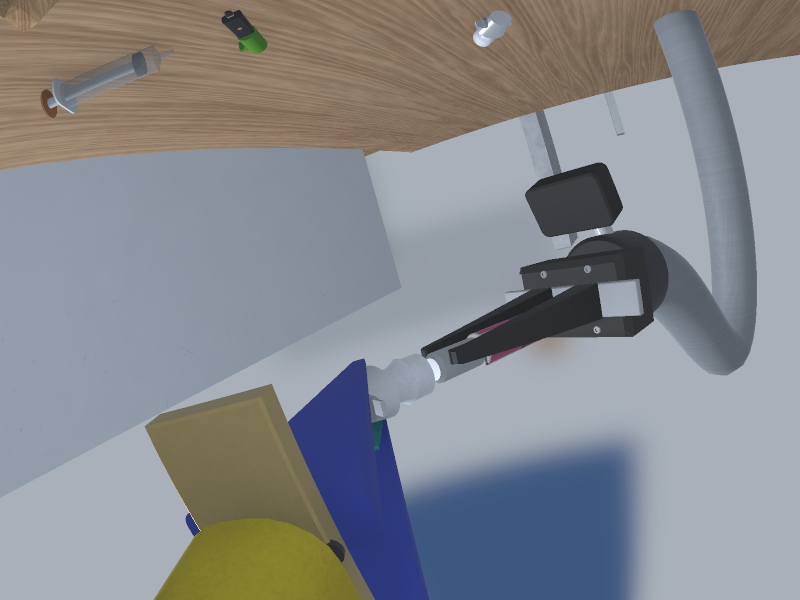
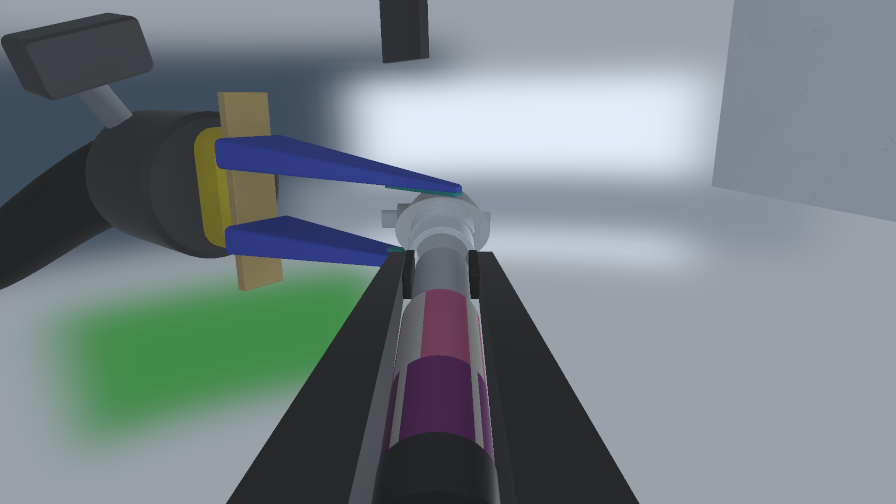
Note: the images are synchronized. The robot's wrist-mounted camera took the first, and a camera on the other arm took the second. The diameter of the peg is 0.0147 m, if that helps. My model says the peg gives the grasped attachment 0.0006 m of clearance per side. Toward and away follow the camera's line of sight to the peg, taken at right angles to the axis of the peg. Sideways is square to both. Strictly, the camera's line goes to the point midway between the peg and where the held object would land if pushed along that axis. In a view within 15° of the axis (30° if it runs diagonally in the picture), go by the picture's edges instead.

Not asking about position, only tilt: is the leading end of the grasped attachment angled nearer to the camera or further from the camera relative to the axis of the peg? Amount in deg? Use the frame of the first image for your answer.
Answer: 0°
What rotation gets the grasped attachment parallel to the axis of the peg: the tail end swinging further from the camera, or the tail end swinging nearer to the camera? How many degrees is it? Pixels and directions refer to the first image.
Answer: 0°
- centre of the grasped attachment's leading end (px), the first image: (420, 374)
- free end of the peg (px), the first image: (432, 369)
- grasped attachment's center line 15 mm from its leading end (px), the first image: (393, 385)
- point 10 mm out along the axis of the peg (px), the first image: (415, 376)
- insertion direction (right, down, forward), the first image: [0.79, -0.22, 0.58]
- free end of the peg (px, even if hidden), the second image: (441, 268)
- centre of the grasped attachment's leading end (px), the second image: (441, 258)
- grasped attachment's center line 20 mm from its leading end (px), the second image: (442, 234)
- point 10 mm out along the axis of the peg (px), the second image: (442, 255)
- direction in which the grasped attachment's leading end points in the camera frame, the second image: [0.00, 0.38, -0.92]
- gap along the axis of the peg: 7 mm
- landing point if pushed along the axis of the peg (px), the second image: (441, 268)
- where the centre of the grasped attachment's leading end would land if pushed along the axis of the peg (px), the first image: (432, 369)
